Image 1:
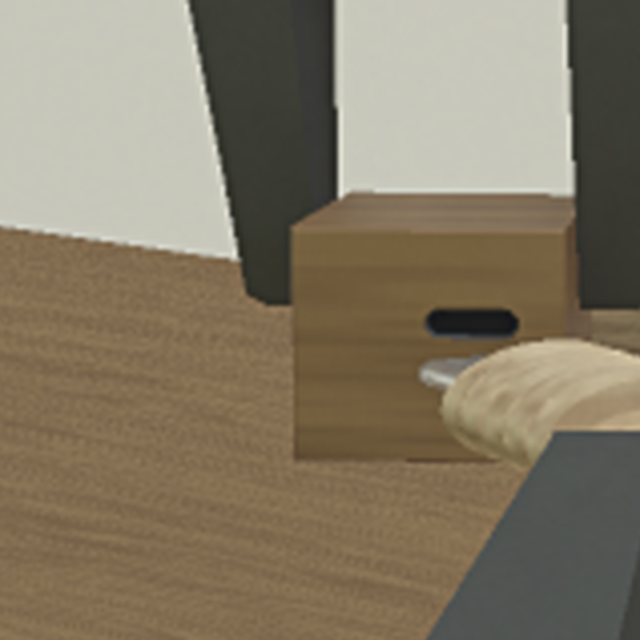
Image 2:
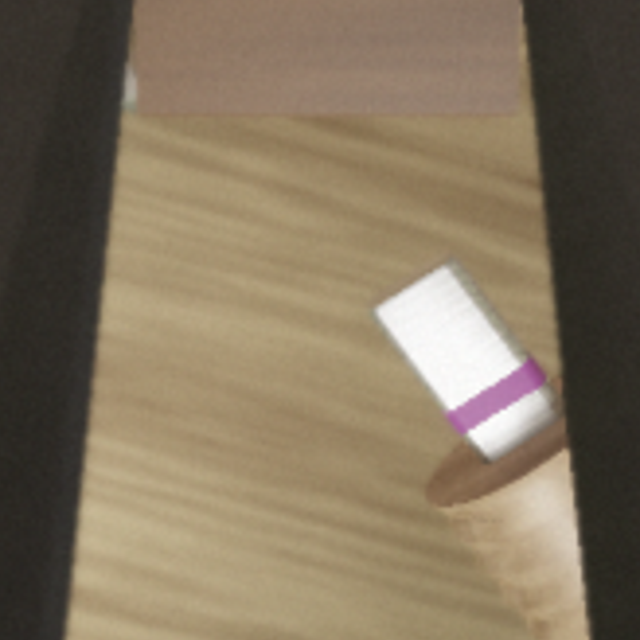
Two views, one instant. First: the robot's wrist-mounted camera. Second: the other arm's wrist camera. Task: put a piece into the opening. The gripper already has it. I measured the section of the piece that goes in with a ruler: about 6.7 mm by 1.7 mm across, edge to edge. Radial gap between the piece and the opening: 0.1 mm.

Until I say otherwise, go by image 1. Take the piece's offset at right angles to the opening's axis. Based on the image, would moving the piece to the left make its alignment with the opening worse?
No
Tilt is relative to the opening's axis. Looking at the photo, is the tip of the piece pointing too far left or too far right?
It's pointing too far left.
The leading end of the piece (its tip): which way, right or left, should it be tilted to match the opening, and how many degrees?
Right, 34.8°
